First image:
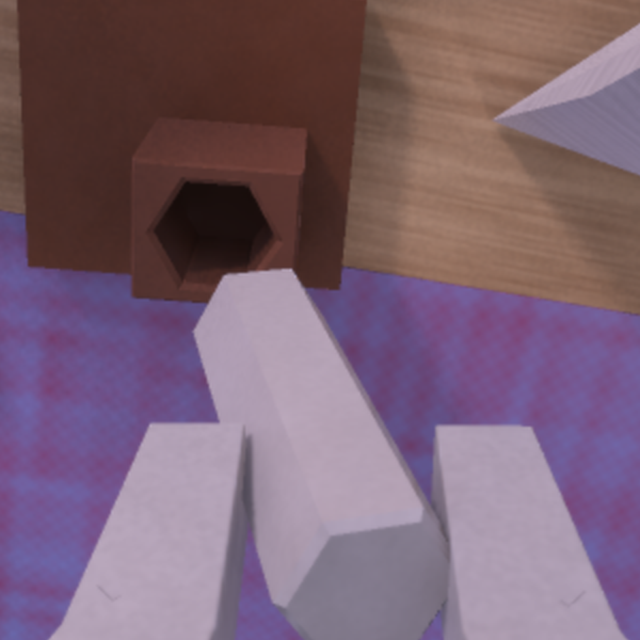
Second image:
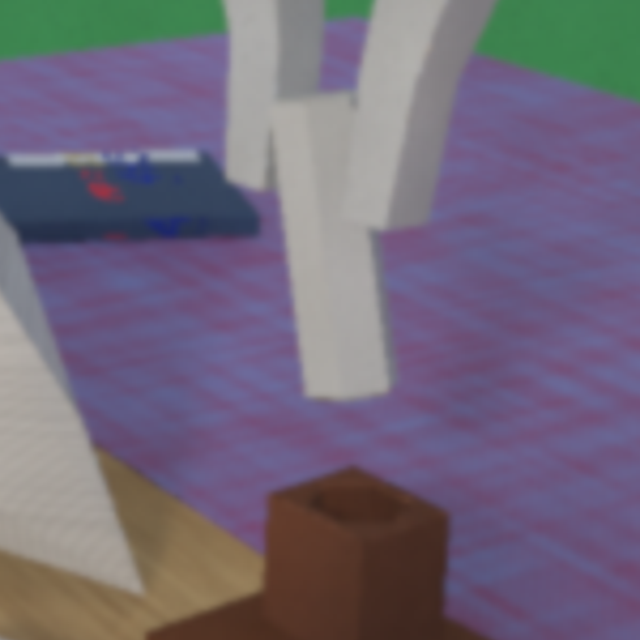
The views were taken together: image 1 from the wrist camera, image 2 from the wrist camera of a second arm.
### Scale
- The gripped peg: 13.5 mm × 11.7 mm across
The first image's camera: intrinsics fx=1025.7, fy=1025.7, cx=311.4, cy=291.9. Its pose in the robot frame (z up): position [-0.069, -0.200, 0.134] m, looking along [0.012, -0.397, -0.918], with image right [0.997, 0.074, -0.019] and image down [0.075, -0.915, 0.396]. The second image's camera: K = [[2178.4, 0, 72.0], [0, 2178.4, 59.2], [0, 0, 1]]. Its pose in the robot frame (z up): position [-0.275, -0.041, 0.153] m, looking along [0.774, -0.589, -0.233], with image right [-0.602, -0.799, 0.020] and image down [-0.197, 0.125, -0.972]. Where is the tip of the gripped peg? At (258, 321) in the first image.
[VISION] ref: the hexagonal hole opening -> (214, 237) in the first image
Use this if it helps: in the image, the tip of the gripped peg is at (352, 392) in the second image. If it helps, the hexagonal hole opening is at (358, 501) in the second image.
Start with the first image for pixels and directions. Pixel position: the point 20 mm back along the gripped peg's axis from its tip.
(301, 422)
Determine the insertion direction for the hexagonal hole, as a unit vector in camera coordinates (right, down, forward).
[0.02, -0.40, 0.92]
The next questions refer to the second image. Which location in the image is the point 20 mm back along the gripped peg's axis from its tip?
(334, 250)
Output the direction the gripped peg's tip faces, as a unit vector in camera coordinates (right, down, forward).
[0.13, 0.99, 0.03]
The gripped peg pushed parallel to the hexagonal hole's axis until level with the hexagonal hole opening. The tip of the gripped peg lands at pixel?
(348, 479)
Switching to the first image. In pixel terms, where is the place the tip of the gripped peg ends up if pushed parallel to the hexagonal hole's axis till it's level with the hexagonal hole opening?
(265, 273)
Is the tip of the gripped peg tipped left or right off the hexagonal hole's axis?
left
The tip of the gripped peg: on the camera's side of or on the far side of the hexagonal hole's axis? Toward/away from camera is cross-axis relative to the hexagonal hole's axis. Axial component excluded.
far side
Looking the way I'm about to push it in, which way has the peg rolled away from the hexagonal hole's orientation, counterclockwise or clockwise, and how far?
Counterclockwise, 4.7°.
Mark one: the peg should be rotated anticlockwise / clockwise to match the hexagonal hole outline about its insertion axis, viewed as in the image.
clockwise
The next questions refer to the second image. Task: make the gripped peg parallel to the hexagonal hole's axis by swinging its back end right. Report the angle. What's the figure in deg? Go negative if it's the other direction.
+10.2
